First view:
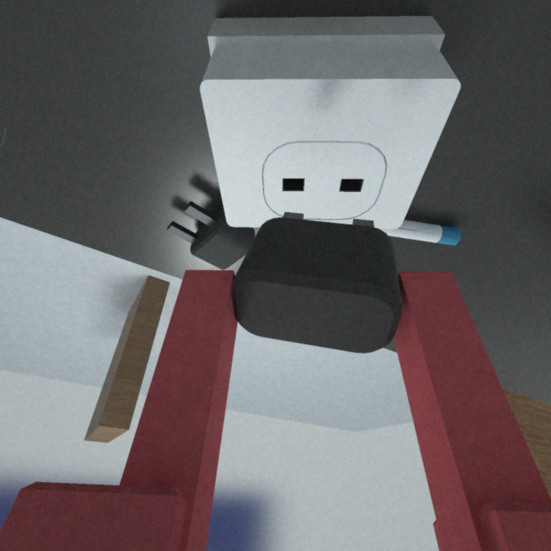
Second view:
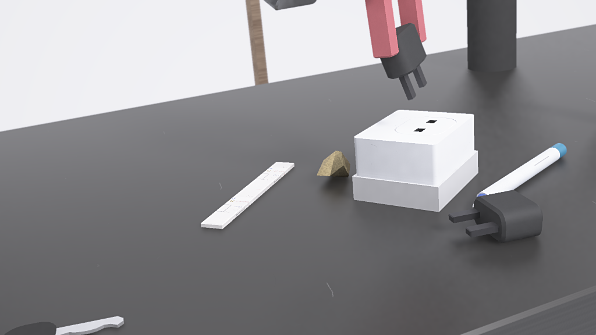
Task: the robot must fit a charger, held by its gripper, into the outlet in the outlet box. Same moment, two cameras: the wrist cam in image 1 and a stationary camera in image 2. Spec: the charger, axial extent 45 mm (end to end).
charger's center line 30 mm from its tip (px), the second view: (402,52)

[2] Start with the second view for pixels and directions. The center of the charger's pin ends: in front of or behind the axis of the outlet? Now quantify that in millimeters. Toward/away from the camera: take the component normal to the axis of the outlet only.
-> behind, 2.1 mm

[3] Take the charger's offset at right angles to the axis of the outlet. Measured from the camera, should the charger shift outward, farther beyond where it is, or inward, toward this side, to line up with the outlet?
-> Inward
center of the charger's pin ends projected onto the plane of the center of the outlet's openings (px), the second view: (419,125)
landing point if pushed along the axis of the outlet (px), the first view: (324,174)
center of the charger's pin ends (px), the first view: (327,220)
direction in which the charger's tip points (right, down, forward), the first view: [0.21, -0.60, 0.77]
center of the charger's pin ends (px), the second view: (417,92)
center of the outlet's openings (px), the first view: (322,185)

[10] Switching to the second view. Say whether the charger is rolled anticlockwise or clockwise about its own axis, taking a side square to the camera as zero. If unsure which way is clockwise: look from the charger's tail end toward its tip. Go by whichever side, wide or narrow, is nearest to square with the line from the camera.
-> clockwise
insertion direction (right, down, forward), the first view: [0.04, -0.82, 0.58]
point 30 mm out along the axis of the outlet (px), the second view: (424,84)
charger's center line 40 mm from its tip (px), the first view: (312,303)
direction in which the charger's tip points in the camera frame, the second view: [0.42, 0.86, 0.29]
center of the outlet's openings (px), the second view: (425,125)

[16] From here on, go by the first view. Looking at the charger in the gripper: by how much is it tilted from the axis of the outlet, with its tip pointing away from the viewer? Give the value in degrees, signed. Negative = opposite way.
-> 18

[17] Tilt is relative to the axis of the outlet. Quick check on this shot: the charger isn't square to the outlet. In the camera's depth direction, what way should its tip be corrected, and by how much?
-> Toward the camera, 18°
